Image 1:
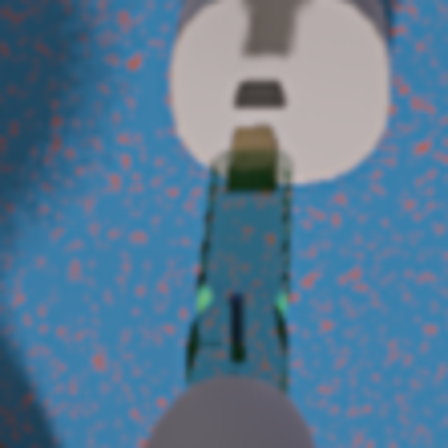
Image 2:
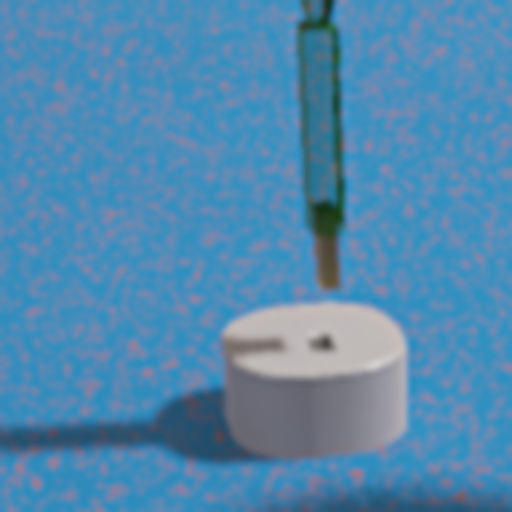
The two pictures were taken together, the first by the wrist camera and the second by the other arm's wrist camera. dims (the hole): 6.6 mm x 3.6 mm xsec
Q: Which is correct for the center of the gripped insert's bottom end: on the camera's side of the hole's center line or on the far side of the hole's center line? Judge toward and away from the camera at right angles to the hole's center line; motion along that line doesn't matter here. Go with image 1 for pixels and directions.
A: far side
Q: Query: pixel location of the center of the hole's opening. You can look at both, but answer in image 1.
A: (260, 94)
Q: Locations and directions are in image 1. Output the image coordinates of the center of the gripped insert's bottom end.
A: (254, 135)
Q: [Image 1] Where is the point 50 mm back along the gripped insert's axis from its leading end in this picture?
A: (236, 383)
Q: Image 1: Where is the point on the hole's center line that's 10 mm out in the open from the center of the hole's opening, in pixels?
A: (257, 130)
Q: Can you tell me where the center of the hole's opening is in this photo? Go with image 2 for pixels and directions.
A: (320, 342)
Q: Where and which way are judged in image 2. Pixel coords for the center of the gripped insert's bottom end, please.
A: (327, 284)
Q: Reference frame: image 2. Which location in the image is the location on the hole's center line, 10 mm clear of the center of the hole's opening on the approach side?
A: (317, 277)
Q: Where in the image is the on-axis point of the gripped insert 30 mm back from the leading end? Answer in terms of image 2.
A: (319, 75)
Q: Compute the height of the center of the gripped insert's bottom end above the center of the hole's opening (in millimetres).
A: 8.9 mm
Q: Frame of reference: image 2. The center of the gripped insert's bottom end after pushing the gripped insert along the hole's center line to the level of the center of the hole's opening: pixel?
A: (329, 342)
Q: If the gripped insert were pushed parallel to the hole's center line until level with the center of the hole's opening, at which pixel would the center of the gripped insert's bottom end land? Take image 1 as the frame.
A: (257, 104)
